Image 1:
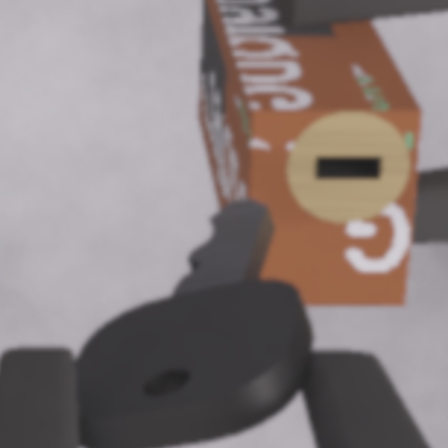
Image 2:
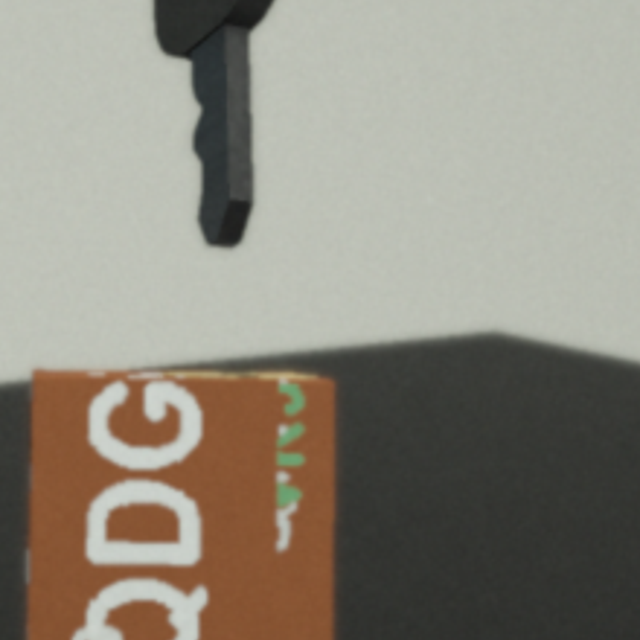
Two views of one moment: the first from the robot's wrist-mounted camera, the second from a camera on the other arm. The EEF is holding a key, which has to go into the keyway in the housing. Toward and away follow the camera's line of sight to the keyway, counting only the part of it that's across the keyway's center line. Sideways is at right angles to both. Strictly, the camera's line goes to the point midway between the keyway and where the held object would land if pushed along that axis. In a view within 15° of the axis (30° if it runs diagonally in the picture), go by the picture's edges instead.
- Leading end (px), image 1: (243, 211)
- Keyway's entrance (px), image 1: (348, 167)
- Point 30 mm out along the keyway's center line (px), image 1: (408, 311)
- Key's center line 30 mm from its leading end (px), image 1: (187, 366)
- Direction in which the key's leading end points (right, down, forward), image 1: [0.30, -0.31, 0.90]
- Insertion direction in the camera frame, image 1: [0.03, -0.33, 0.94]
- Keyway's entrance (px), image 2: (237, 375)
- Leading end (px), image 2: (224, 244)
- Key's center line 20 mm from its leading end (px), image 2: (219, 38)
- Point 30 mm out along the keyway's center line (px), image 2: (241, 5)
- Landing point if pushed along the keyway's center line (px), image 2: (222, 371)
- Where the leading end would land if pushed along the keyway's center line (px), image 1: (230, 163)
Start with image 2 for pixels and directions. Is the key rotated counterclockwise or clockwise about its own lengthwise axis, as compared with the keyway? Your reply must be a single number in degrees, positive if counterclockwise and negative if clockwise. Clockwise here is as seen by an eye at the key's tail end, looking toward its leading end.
22
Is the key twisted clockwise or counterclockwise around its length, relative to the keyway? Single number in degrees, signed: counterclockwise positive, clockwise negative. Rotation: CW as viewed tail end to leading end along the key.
22
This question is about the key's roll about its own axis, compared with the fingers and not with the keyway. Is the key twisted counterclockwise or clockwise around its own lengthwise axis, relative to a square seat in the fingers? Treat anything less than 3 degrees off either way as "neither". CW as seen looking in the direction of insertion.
Counterclockwise
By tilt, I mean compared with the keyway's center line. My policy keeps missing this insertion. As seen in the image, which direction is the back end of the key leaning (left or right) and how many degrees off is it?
Left, 2 degrees
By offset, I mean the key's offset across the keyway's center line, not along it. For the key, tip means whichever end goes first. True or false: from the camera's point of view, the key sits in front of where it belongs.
False
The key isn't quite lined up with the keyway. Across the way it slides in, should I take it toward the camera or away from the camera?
toward
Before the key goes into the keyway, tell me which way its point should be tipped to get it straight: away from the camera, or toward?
Away
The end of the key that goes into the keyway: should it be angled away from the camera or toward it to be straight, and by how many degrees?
Away from the camera, 15°
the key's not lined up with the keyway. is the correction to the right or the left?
to the right
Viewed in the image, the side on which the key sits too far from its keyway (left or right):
Left
